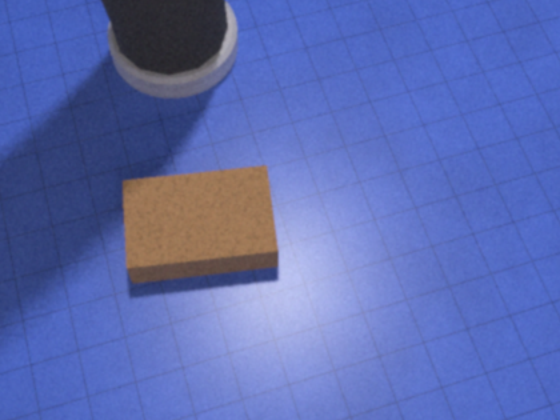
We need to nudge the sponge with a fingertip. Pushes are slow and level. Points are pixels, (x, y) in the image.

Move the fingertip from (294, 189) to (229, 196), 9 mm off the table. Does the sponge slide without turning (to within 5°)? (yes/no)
no
